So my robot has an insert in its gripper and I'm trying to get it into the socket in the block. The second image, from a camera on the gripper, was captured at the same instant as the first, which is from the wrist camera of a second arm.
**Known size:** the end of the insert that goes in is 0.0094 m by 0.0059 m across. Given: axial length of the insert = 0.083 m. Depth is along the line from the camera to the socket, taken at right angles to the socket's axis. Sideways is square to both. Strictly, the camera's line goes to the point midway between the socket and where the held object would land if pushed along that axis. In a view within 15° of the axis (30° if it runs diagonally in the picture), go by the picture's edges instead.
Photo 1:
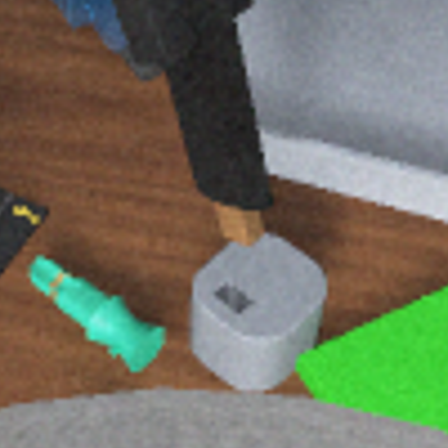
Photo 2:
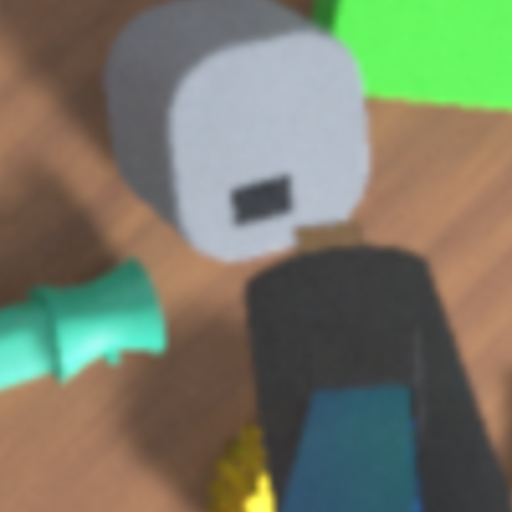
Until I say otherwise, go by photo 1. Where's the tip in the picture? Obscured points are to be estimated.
(243, 236)

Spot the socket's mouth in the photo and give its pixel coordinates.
(233, 297)

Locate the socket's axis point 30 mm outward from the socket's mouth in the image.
(241, 223)

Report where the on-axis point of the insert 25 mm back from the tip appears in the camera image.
(223, 150)

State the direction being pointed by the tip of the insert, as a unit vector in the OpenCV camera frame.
[0.23, 0.67, 0.71]

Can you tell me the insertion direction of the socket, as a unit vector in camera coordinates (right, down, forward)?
[-0.02, 0.47, 0.88]

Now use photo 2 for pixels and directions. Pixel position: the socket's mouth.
(262, 200)

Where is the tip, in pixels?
(328, 241)

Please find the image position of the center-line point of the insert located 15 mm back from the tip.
(338, 286)

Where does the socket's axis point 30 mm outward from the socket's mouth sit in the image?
(353, 270)

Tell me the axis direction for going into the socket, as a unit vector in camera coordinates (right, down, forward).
[-0.47, -0.21, 0.86]

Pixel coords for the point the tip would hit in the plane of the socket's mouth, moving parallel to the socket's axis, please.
(258, 188)

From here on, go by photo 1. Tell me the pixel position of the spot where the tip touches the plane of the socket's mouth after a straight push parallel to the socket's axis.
(237, 292)

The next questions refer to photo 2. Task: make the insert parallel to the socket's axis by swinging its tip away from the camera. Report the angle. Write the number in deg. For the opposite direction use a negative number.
-15

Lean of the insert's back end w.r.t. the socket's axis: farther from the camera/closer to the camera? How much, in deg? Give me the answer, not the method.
15° closer

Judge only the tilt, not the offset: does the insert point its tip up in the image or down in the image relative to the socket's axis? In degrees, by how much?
15° up

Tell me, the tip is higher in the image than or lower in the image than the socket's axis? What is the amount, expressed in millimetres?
1.1 mm higher

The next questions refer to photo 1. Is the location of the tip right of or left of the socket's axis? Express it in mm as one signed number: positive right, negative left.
0.9
